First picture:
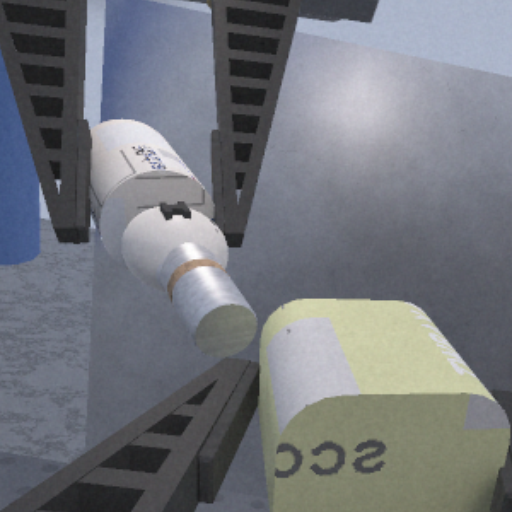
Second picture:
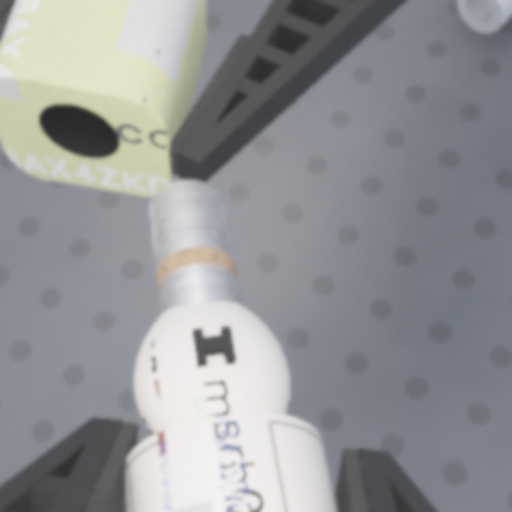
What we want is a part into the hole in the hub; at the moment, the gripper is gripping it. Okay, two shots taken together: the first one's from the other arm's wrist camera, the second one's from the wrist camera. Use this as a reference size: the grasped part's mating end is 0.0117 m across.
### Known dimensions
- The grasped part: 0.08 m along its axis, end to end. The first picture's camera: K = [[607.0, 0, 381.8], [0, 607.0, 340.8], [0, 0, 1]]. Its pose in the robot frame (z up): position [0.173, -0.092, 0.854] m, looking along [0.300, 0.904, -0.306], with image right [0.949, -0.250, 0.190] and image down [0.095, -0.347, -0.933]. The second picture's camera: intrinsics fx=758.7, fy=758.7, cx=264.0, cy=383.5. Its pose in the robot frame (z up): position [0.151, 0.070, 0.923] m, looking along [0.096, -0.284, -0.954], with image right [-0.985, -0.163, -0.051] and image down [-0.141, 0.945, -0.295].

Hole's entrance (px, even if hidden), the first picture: (347, 357)
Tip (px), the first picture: (226, 331)
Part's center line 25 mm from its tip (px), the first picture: (186, 265)
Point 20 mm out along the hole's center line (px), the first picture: (328, 313)
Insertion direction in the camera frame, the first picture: [0.24, 0.41, -0.88]
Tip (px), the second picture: (186, 206)
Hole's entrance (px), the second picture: (79, 132)
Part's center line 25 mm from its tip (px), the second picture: (205, 337)
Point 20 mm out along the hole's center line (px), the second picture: (46, 237)
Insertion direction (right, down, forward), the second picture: [0.17, -0.92, 0.35]
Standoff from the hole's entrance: 10 mm
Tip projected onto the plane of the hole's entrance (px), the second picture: (198, 153)
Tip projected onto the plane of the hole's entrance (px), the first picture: (227, 356)
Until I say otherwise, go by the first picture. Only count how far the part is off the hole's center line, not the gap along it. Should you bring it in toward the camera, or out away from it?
Out away from it
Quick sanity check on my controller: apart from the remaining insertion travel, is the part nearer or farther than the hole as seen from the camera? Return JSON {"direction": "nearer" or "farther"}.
{"direction": "nearer"}
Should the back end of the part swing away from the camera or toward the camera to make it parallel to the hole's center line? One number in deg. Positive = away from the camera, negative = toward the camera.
+15
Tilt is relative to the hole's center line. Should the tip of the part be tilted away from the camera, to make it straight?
No
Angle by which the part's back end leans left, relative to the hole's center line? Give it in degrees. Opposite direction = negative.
+15
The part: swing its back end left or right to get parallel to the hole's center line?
Right
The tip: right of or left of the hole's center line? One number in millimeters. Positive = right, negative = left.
-19
